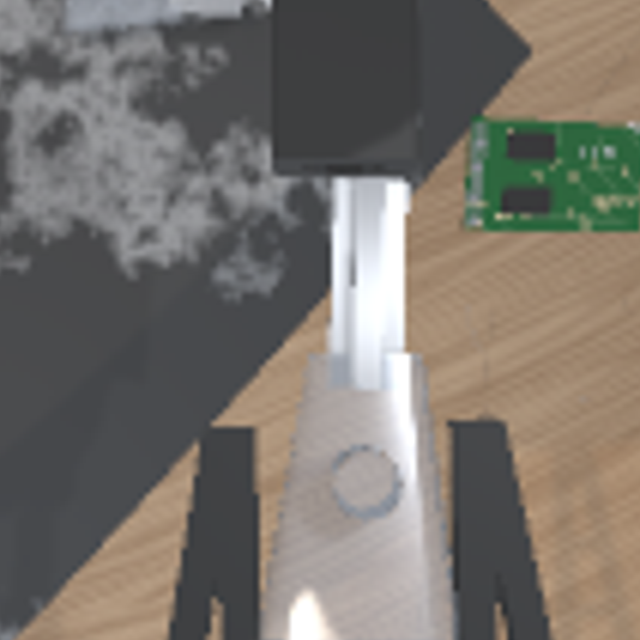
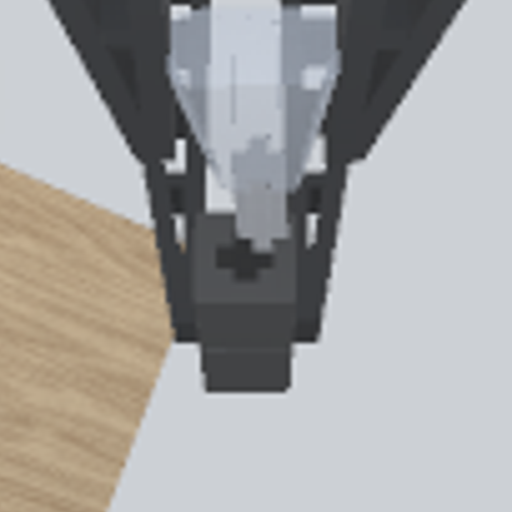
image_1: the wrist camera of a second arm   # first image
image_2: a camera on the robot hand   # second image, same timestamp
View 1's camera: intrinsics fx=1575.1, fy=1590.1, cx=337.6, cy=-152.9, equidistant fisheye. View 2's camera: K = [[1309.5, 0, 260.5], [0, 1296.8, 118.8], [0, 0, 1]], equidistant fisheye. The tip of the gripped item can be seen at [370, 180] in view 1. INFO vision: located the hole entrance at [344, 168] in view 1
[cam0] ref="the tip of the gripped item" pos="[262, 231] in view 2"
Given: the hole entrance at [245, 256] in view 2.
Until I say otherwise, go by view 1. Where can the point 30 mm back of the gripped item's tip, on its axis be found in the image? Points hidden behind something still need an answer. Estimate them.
[361, 523]
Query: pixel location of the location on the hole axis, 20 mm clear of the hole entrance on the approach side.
[344, 391]
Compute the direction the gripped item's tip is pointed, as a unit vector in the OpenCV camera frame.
[0.03, -0.94, 0.33]
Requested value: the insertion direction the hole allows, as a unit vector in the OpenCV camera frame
[0.00, -0.95, 0.31]
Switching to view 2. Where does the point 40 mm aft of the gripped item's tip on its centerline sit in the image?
[252, 52]
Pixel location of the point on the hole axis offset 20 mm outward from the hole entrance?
[244, 184]
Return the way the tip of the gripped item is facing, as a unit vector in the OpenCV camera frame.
[0.03, 0.53, 0.85]
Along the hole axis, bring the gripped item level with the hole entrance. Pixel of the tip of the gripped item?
[262, 235]
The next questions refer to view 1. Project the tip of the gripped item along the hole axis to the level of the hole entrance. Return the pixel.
[370, 164]
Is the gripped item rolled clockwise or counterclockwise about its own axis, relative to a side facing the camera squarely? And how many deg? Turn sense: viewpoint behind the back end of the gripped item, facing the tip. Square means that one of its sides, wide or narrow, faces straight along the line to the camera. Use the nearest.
Can't tell exactly from this view: somewhere between 18° clockwise and 22° counterclockwise. I'd look again from closer, or from another side.
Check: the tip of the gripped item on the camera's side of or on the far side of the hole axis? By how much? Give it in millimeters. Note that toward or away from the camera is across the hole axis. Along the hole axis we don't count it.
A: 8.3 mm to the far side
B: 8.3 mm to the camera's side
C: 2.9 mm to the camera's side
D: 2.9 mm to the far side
C
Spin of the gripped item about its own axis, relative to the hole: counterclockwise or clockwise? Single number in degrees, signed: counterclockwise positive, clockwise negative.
0
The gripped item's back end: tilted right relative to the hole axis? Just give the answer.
no
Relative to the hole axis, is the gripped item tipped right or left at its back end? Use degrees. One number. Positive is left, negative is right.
2
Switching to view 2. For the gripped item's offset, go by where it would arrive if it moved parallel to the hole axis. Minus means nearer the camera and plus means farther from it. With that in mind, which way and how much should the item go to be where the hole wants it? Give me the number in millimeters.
-3.0 mm
